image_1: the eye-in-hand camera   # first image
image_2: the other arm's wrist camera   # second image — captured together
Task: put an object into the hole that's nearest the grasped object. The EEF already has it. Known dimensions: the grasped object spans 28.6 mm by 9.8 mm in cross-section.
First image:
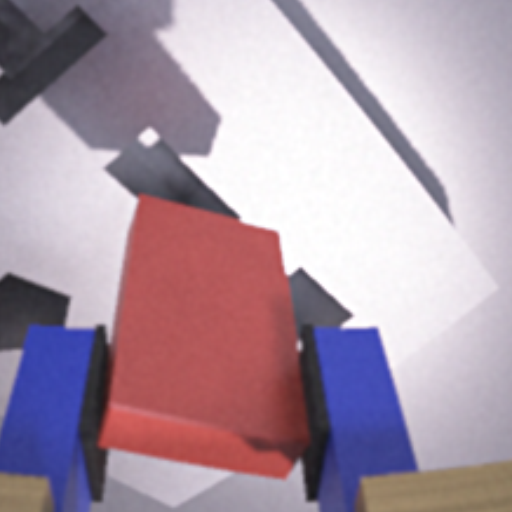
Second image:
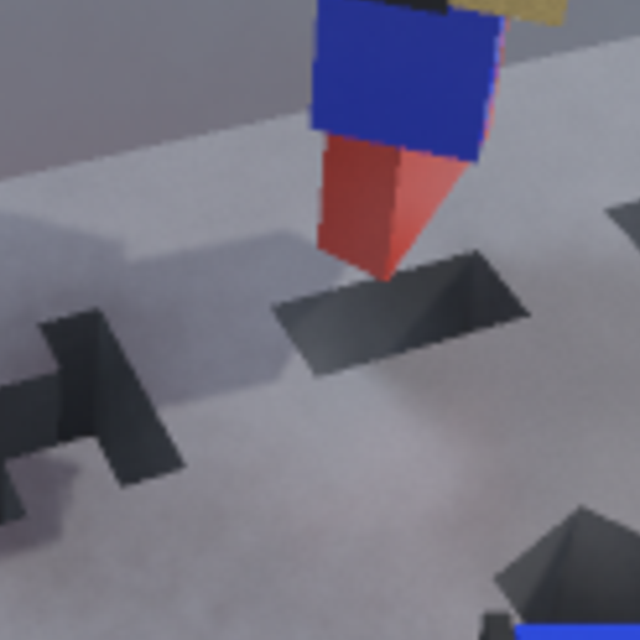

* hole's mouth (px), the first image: (175, 194)
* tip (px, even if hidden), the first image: (203, 230)
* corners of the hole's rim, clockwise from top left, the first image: (101, 168), (149, 128), (244, 217), (198, 253)
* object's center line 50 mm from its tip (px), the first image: (203, 427)
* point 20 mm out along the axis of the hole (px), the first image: (190, 249)
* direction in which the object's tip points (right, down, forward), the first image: [0.00, -0.38, 0.92]
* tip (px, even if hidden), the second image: (405, 192)
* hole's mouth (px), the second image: (401, 311)
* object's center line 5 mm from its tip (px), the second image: (408, 167)
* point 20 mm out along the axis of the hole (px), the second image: (422, 196)
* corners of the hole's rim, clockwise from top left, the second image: (268, 306), (478, 249), (531, 315), (316, 378)
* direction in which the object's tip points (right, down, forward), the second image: [-0.01, 0.73, 0.68]
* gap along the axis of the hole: 17.5 mm
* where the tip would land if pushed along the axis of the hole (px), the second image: (387, 292)
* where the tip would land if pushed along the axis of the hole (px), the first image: (188, 184)
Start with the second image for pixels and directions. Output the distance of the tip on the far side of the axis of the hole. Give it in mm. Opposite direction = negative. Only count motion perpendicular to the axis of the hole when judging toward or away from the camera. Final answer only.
3.1
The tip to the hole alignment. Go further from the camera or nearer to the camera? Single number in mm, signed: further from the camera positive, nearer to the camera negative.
-3.1
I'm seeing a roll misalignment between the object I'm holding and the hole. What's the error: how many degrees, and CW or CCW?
33.4° CCW
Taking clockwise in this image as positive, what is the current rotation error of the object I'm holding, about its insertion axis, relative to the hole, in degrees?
-33.4°
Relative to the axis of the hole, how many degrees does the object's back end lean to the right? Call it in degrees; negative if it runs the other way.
-2.0
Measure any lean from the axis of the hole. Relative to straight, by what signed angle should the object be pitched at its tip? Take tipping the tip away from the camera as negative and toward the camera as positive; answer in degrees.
+10.4°
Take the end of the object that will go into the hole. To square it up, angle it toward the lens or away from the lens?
Toward the lens
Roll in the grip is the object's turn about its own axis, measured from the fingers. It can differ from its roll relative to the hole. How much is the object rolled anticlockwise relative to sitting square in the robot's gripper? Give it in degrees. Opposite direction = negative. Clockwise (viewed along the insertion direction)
-17.2
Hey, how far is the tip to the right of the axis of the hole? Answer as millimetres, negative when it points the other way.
-2.2
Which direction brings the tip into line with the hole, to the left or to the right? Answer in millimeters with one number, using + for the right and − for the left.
2.2
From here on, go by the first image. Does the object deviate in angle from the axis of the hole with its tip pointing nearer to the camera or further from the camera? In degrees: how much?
further, 3.8 deg
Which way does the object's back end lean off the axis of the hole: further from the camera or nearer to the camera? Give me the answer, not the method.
nearer
